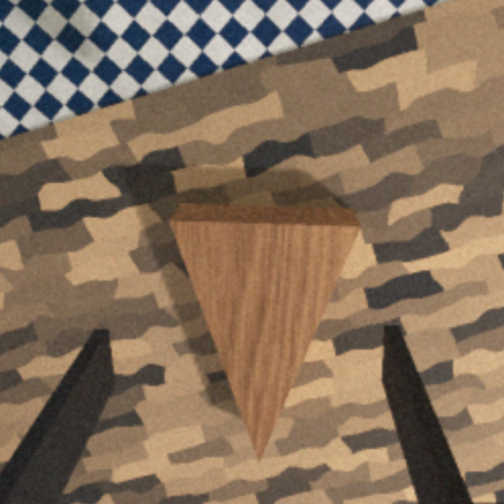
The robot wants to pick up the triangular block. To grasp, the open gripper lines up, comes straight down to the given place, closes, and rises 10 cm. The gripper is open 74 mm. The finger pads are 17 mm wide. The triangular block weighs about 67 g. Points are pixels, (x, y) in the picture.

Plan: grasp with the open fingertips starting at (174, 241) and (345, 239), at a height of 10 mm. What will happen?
A finger hits the triangular block on the way in.
